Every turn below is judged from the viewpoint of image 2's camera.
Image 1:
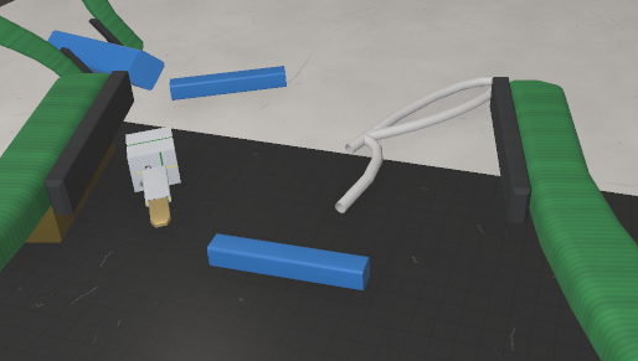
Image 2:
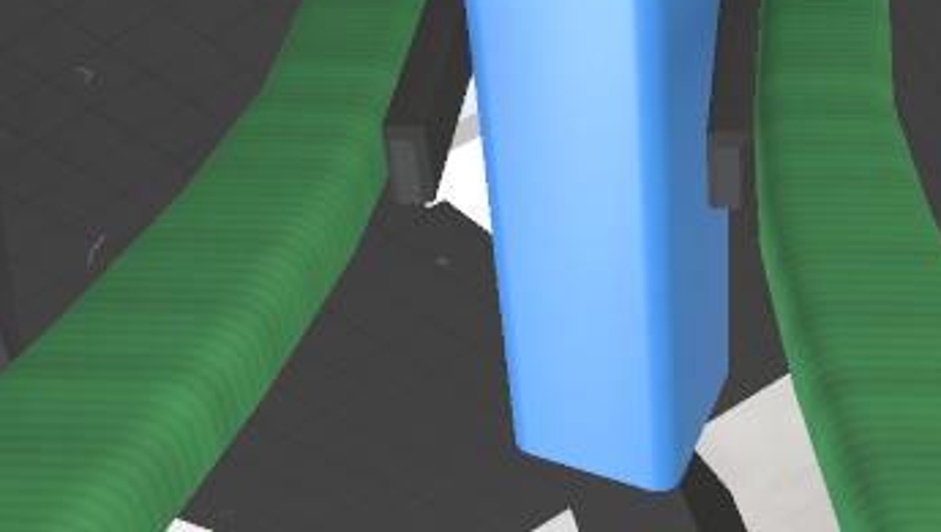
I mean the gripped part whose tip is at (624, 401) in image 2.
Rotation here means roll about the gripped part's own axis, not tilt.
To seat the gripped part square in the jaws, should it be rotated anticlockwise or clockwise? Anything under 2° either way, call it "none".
Anticlockwise
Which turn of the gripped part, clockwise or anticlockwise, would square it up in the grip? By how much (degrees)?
17° anticlockwise
